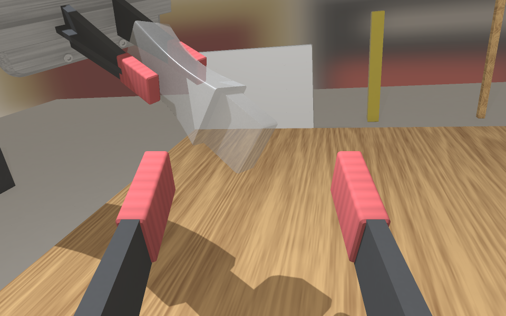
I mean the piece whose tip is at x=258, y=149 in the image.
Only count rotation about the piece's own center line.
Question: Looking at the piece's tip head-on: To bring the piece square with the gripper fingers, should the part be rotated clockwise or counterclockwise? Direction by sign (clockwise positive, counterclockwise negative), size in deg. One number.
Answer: -18
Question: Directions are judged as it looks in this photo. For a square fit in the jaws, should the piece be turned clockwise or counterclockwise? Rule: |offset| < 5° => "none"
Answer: Counterclockwise
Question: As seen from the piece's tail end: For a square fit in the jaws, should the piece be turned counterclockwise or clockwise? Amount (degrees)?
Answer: 18° clockwise
